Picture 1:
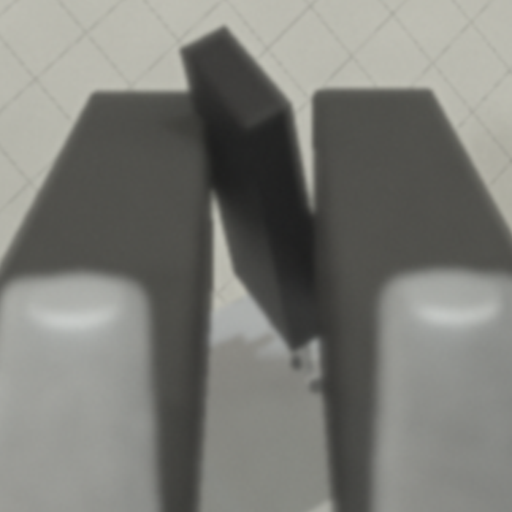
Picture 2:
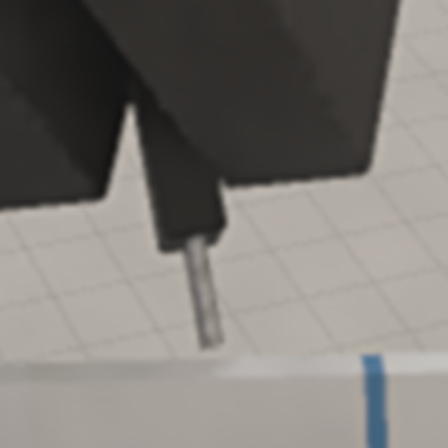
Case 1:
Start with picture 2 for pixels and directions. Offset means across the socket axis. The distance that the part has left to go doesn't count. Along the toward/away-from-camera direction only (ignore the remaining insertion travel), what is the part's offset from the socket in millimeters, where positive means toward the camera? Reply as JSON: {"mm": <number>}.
{"mm": -3.1}

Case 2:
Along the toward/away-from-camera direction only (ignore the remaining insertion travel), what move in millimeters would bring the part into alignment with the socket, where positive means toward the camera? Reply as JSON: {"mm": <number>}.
{"mm": 3.1}

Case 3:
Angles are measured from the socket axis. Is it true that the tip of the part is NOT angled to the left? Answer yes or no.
yes

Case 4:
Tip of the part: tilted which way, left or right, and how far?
9° to the right

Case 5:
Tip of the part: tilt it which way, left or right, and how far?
9° to the left
